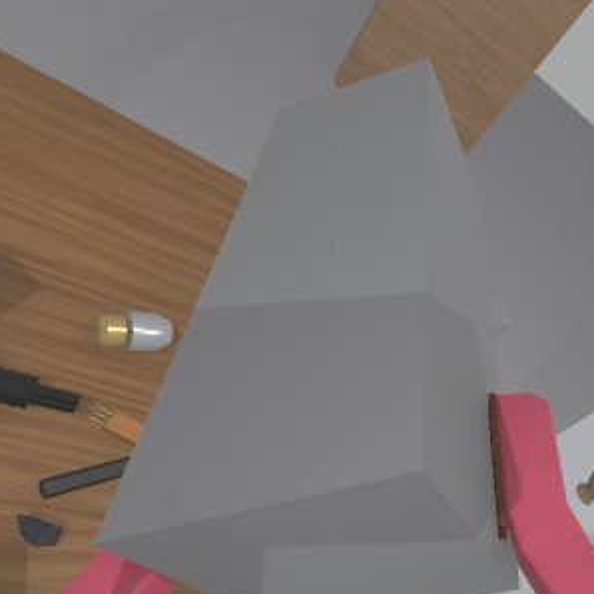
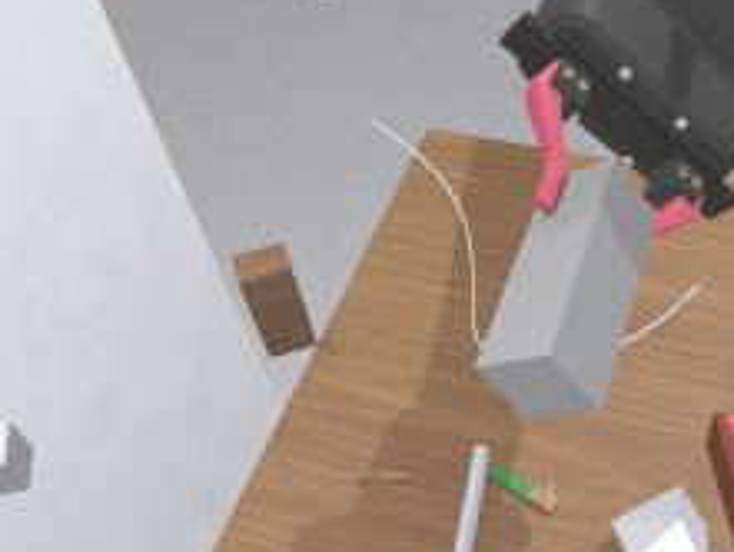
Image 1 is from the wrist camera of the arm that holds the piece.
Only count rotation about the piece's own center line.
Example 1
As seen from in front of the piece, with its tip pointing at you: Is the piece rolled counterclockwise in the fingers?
No
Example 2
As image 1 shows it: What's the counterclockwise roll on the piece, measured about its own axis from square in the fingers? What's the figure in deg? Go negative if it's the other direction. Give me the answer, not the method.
17
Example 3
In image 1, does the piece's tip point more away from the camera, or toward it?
Away
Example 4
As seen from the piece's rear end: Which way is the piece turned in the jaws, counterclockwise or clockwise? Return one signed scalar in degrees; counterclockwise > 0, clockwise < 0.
17
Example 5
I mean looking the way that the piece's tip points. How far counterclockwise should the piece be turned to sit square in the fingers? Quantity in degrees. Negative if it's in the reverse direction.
-17
